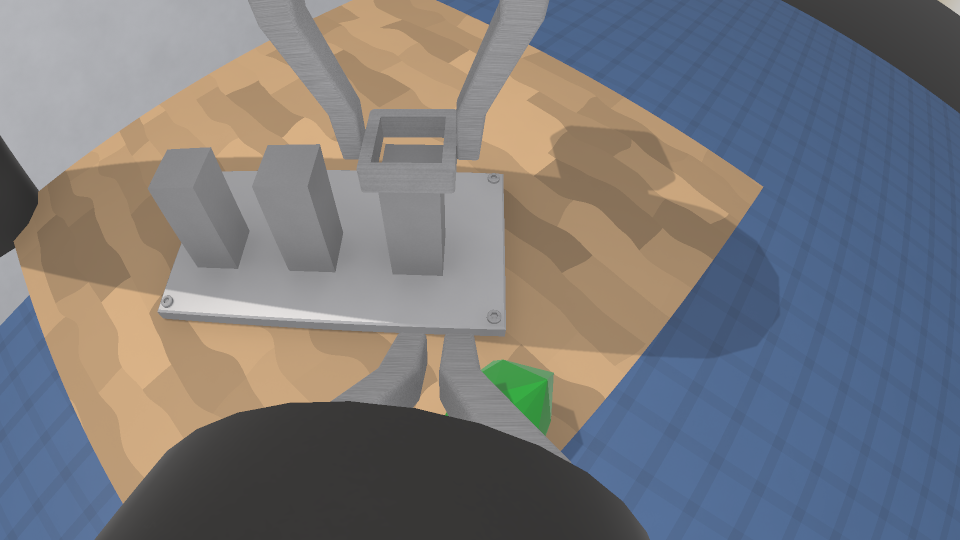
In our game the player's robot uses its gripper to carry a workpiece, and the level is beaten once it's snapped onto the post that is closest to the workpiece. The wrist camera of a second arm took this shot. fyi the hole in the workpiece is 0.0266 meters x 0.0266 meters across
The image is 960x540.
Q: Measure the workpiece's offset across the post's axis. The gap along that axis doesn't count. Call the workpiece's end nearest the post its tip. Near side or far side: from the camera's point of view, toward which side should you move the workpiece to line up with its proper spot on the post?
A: Near side
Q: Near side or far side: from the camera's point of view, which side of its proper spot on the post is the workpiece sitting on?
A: Far side
